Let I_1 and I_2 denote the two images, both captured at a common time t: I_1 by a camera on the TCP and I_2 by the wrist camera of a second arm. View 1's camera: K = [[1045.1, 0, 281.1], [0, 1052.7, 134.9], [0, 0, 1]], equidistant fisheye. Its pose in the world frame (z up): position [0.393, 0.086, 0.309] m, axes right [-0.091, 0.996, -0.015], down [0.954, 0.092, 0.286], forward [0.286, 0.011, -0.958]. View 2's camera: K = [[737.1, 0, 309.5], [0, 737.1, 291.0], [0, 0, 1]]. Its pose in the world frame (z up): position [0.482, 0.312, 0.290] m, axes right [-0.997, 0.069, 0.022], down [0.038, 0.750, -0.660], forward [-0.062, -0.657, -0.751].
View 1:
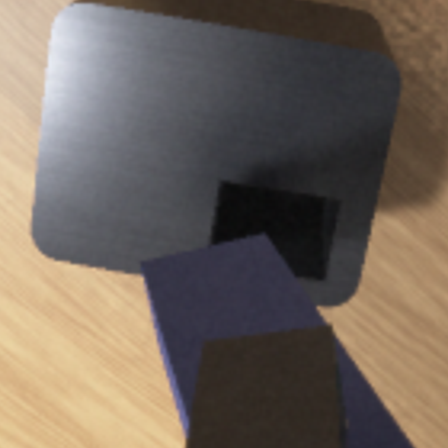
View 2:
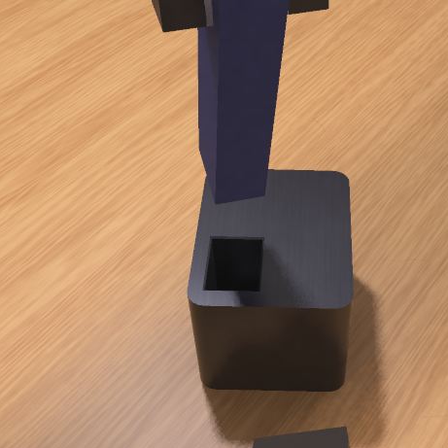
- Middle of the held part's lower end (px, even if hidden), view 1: (210, 288)
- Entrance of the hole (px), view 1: (274, 233)
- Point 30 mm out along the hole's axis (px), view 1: (271, 281)
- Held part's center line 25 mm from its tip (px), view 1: (230, 332)
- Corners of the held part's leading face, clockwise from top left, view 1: (143, 263), (261, 236), (275, 312), (159, 340)
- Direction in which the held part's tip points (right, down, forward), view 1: [-0.23, -0.21, 0.95]
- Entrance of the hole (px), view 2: (234, 262)
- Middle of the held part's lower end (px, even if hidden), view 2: (231, 172)
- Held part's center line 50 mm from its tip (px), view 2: (235, 85)
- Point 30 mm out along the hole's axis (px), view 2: (230, 211)
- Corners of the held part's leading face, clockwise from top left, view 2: (200, 150), (245, 143), (262, 195), (216, 204)
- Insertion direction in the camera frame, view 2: [-0.02, 0.66, 0.75]
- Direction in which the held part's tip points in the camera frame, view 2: [-0.13, 0.47, 0.87]
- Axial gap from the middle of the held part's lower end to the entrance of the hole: 38.7 mm
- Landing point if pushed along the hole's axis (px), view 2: (236, 240)
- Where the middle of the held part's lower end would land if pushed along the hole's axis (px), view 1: (222, 225)

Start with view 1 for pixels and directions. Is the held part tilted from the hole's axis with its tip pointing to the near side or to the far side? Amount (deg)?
Far side, 5.7°

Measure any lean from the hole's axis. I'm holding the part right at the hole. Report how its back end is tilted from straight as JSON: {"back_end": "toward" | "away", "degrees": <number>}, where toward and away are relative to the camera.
{"back_end": "toward", "degrees": 5.7}

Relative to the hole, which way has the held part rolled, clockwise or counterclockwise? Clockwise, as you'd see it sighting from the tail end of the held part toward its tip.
Counterclockwise

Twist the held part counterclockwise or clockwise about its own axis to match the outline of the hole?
Clockwise

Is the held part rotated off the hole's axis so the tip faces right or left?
Left

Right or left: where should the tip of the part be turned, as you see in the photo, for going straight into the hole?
right

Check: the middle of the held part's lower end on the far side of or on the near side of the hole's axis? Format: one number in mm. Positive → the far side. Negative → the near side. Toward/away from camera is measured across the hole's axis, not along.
-0.5
